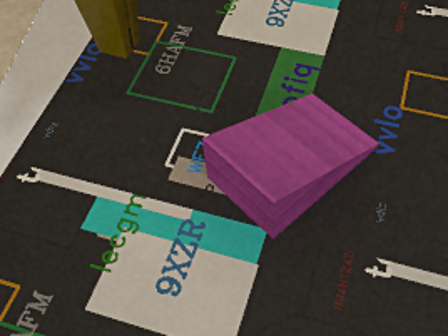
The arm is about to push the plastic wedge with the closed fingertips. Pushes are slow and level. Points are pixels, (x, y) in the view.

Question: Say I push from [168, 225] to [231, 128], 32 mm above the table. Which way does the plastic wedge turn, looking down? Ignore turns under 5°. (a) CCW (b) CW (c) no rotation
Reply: b
